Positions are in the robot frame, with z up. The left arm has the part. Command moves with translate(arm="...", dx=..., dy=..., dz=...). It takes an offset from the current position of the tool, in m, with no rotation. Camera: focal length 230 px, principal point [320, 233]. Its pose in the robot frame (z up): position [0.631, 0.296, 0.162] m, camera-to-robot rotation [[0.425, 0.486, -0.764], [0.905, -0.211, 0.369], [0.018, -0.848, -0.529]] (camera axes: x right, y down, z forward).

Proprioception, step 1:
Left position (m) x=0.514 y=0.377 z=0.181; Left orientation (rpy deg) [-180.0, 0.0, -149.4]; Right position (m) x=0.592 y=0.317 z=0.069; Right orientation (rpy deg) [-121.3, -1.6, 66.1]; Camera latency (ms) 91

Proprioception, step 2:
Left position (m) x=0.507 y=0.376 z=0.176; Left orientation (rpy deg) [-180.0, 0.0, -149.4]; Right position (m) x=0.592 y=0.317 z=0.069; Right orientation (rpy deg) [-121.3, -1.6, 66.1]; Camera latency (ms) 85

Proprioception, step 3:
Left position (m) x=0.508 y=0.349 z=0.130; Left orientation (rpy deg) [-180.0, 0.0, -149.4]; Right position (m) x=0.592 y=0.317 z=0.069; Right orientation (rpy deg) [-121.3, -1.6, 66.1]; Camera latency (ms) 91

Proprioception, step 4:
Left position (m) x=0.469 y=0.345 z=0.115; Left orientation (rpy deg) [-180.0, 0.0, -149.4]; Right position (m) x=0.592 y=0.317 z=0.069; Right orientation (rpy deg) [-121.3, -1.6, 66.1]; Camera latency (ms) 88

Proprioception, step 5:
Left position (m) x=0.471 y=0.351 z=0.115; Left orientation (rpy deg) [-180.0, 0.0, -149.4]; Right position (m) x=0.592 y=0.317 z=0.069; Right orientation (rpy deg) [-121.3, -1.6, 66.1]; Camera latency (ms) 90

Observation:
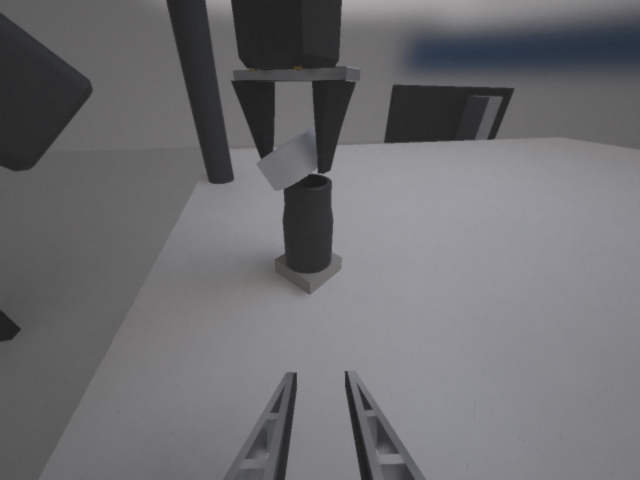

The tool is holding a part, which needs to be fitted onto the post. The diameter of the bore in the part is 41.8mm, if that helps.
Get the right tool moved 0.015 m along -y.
translate(arm="right", dx=0.000, dy=-0.015, dz=0.000)
